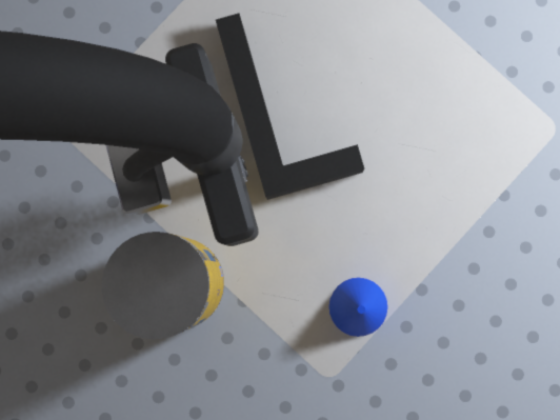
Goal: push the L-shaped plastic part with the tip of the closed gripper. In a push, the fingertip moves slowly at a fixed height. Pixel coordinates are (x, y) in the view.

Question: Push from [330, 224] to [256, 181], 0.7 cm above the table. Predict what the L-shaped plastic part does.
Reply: It slides, and turns clockwise by about 15° (seen from above).
